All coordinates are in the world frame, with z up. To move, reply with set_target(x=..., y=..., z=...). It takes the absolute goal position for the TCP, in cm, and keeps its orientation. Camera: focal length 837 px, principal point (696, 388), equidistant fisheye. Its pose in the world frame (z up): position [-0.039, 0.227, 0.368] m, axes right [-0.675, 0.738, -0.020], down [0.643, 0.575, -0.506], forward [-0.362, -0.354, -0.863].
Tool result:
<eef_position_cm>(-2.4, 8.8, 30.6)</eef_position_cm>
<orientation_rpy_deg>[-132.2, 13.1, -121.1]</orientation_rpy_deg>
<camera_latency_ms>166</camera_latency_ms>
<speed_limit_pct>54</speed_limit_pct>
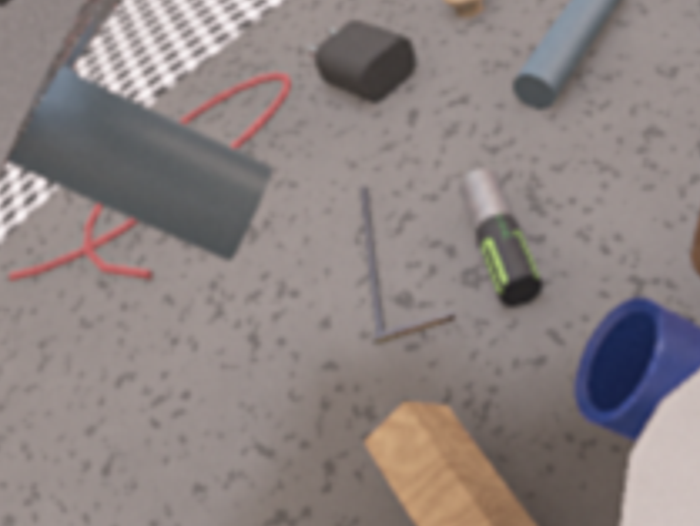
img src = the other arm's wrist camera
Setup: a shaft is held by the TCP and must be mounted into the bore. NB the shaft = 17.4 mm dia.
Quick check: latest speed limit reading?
54%
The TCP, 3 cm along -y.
set_target(x=-2.4, y=5.8, z=30.6)
